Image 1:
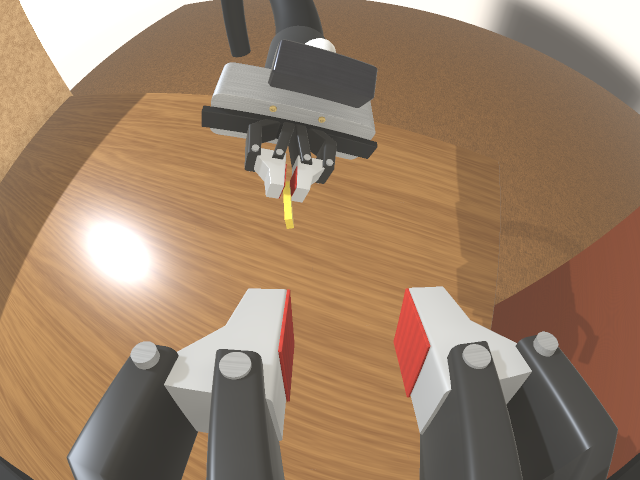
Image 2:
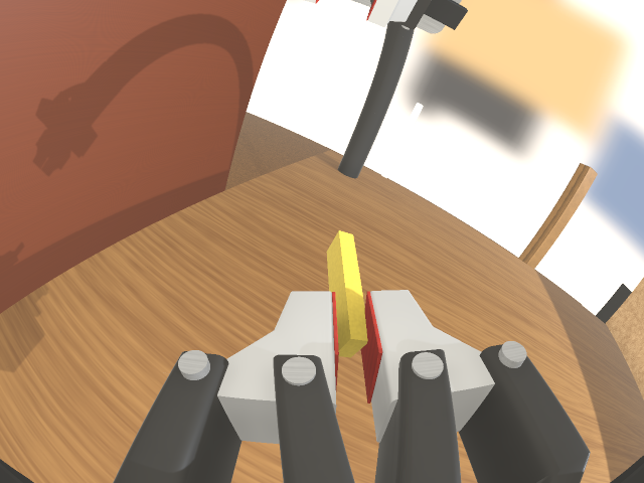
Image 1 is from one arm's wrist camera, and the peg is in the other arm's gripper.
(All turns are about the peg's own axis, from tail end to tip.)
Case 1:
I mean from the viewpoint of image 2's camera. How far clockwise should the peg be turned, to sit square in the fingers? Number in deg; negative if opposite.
-21.8

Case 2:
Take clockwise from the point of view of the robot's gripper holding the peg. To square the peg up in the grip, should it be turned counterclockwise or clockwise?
Counterclockwise

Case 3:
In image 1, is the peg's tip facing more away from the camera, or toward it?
Toward

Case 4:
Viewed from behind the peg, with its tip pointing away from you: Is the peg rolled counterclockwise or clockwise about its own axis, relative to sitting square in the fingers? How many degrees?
Clockwise, 21.8 deg
